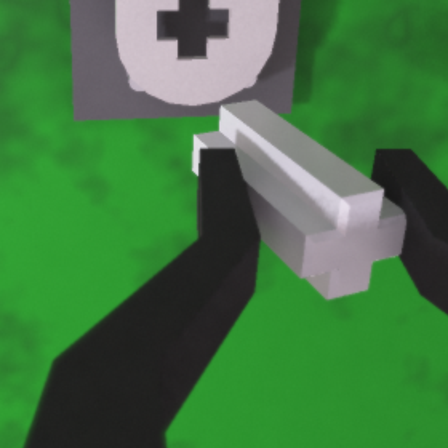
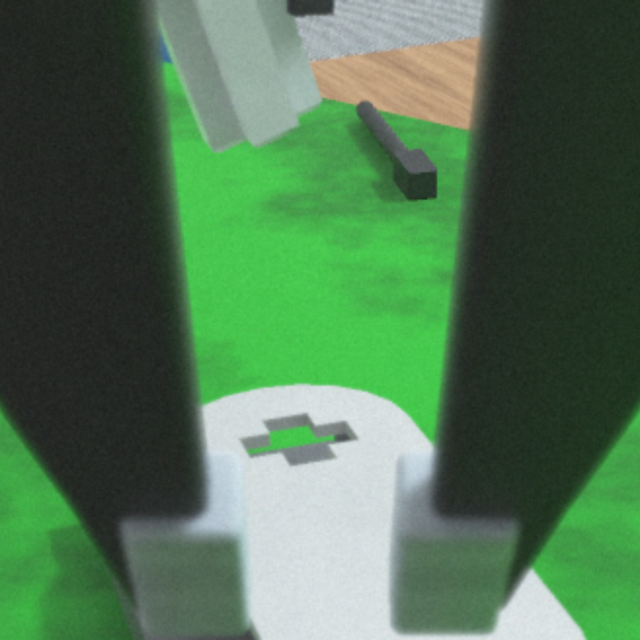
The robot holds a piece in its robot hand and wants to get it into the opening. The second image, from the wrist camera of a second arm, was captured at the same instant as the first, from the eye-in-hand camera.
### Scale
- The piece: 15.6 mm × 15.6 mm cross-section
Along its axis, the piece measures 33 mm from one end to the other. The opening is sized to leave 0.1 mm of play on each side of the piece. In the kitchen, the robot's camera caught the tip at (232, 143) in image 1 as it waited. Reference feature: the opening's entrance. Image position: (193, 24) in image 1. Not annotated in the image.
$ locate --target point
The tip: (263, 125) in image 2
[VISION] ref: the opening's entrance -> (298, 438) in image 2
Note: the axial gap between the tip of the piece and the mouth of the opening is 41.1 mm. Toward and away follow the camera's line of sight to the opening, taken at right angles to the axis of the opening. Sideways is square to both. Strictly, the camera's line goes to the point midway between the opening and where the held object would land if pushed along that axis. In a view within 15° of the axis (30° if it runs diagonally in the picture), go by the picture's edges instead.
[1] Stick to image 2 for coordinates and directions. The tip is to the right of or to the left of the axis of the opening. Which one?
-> Left
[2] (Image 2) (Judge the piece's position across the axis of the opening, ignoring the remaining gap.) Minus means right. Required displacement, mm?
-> -2 mm
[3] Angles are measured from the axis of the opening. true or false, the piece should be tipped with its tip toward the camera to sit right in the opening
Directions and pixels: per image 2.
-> true
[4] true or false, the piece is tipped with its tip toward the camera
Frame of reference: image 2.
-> false
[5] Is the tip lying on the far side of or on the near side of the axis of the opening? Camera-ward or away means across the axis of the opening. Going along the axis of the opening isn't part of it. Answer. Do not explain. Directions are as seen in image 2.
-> Far side
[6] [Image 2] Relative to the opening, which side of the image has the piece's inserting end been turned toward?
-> Right
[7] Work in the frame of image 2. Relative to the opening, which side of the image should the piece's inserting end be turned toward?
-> Left
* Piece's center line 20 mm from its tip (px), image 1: (301, 200)
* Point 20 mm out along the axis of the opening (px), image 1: (210, 55)
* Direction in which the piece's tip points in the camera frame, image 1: [-0.31, -0.36, 0.88]
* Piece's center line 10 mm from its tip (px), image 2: (236, 51)
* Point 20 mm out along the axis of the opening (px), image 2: (290, 302)
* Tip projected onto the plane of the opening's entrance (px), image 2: (283, 416)
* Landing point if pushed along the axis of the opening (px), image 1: (193, 60)
